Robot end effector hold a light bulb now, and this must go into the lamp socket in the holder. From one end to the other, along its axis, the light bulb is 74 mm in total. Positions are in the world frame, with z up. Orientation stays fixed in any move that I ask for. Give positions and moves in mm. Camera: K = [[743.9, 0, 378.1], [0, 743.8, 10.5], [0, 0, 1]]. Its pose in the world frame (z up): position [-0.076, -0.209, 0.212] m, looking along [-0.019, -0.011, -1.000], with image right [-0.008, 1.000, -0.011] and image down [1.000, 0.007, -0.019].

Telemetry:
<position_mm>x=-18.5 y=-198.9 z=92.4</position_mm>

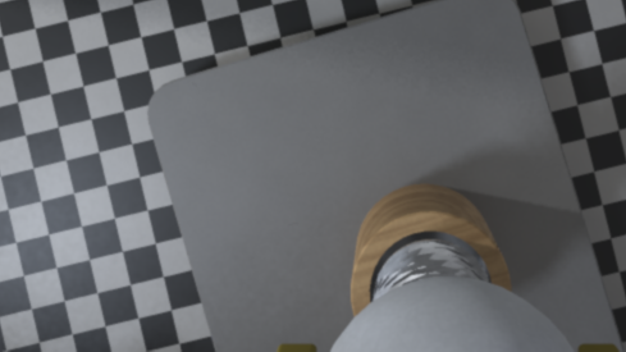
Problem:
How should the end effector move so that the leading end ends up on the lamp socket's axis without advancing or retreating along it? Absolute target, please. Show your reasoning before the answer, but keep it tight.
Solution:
Now at x=-18.5 y=-198.9 z=92.4
Move by x=0.1 y=0.0 z=0.0
x: -18.5 + 0.1 = -18.4
y: -198.9 + 0.0 = -198.9
z: 92.4 + 0.0 = 92.4
Final answer: x=-18.4 y=-198.9 z=92.4

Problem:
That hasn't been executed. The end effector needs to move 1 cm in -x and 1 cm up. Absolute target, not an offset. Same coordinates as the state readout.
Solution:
x=-28.5 y=-198.9 z=102.4
